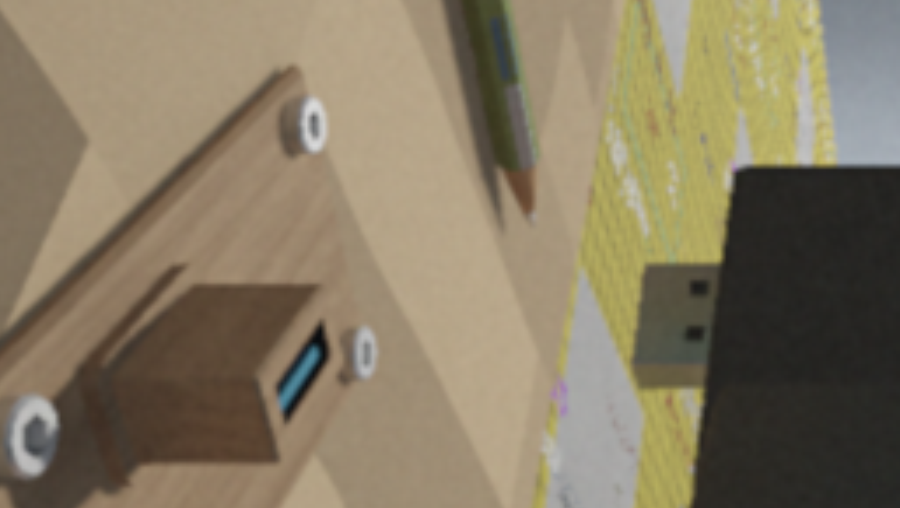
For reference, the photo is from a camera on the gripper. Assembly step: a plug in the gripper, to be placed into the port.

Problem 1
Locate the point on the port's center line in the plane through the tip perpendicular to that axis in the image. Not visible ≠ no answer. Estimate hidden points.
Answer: x=644, y=367

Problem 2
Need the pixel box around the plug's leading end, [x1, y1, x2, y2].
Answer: [629, 262, 649, 391]

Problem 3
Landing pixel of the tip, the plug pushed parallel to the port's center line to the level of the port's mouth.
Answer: x=294, y=328

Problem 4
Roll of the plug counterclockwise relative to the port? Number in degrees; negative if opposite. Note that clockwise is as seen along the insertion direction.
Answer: 22

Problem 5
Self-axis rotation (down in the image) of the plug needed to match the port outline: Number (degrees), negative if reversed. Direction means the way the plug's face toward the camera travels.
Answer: -22

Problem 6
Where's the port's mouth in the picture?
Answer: x=304, y=370

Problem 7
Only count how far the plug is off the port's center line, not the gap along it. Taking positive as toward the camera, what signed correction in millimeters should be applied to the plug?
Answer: -2.4 mm

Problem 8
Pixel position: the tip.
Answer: x=639, y=325

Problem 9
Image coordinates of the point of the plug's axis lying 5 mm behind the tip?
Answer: x=692, y=325

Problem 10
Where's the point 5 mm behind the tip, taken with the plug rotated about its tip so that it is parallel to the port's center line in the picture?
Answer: x=692, y=325
